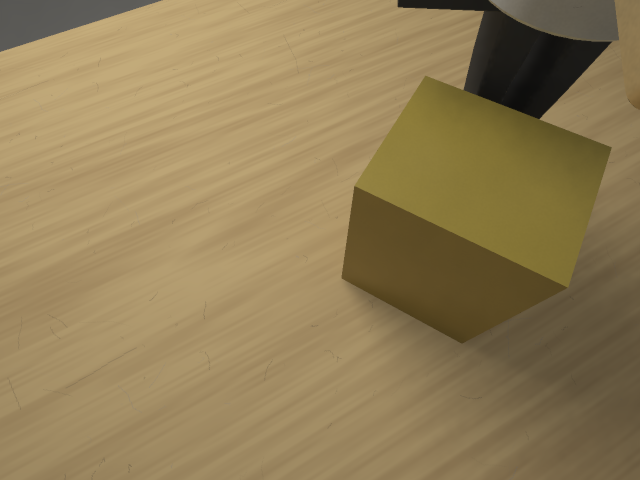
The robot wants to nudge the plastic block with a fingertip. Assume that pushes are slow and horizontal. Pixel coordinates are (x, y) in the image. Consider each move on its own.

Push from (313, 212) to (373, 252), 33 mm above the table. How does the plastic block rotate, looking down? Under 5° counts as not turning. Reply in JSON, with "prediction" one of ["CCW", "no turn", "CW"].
{"prediction": "CCW"}

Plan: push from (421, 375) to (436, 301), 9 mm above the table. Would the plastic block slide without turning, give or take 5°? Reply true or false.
false

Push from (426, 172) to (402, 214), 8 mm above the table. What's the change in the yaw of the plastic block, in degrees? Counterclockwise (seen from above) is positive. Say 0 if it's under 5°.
26

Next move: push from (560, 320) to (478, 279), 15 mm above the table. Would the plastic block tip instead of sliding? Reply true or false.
false

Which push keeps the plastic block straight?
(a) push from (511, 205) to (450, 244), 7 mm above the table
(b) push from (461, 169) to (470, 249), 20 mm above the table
(a)
